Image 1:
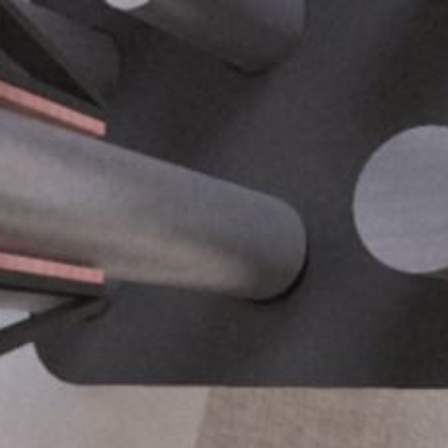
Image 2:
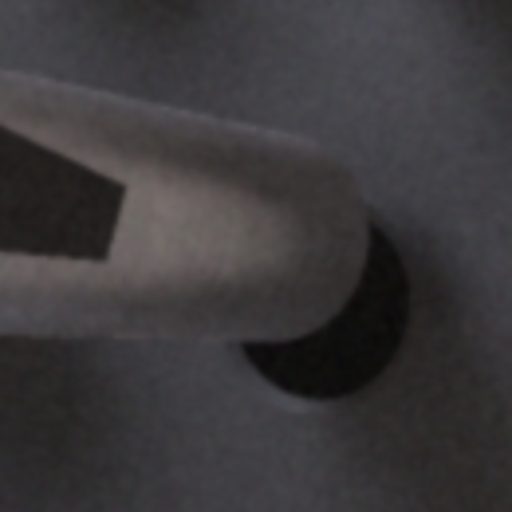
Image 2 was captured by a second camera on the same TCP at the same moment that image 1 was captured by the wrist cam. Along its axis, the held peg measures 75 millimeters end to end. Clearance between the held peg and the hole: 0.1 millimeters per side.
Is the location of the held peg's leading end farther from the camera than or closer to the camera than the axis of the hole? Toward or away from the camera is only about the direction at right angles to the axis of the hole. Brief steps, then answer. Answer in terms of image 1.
Image 1: tip at (260, 247), hole at (264, 257)
Image 2: tip at (274, 238), hole at (314, 303)
Let g be the gap along the axis, d the offset away from image 1's camera, and s the offset downward in image 1
s ≈ -1.6 mm
In image 1 it looks 0.9 mm out along the axis: 0.53 g + 0.85 d + 0.01 s = 0.9
In image 2 it looks -5.5 mm across the axis (down is positive): 0.91 d + 0.41 s = -5.5
Solving: g = 10.3 mm, d = -5.3 mm
Final answer: Closer
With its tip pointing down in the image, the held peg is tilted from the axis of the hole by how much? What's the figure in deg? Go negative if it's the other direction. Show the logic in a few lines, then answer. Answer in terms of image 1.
Tip at (260, 247)
50 mm back along its center line: (60, 201)
If it were straight, that would be at (60, 210)
The difference has a component of 8.6 px up in the image
At about 7.64 px/mm, that's 8.6 / 7.64 = 1.1 mm
Its back end leans asin(1.1 / 50) = 1° that way, so its tip points down in the image
Final answer: 1
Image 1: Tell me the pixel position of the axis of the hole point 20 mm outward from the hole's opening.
(203, 246)
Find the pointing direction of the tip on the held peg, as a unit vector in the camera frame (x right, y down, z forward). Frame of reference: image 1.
[0.62, 0.05, 0.78]
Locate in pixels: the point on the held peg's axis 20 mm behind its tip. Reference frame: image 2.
(151, 223)
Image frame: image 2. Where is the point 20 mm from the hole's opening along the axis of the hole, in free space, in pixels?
(208, 297)
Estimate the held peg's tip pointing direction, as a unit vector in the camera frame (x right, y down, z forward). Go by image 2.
[0.58, -0.03, 0.82]
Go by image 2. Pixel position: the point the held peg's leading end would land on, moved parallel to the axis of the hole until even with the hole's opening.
(325, 244)
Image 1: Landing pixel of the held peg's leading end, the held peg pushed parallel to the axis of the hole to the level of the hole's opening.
(289, 253)
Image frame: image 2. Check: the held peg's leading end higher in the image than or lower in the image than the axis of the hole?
Higher
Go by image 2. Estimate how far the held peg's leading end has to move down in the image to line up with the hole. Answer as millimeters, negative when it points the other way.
5.5
